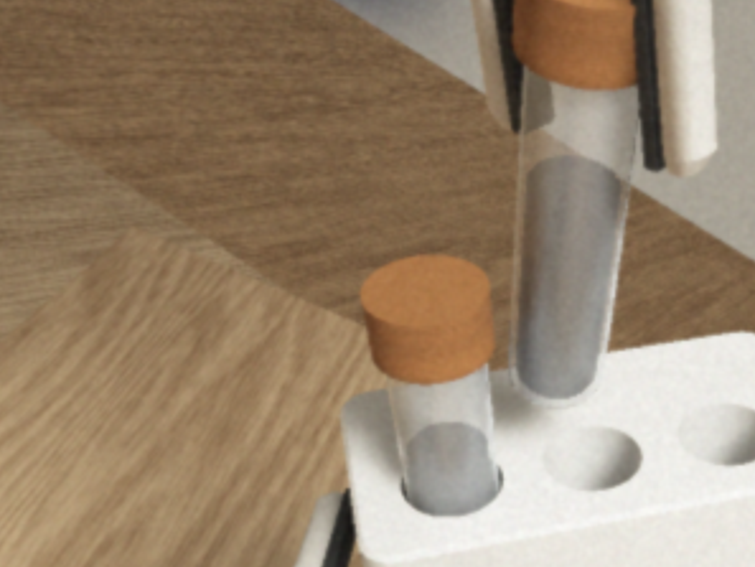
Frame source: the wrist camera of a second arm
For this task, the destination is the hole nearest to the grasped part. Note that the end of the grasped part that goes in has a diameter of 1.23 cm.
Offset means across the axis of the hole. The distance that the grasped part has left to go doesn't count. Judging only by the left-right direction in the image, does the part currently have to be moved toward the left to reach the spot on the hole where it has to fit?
No
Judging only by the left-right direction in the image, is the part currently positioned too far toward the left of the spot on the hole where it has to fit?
Yes
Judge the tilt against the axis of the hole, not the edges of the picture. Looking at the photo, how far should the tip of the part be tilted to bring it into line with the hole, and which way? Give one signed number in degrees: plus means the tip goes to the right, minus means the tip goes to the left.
6.3°
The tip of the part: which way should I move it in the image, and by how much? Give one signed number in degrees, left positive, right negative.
-6.3°
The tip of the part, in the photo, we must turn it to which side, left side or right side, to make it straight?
right
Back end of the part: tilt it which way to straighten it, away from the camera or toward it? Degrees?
Away from the camera, 7.6°
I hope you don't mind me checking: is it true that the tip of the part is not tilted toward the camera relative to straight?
Yes
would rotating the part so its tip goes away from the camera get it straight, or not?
no
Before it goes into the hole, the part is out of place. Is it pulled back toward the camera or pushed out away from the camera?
Pushed out
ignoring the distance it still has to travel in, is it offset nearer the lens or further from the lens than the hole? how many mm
further from the lens, 1.6 mm
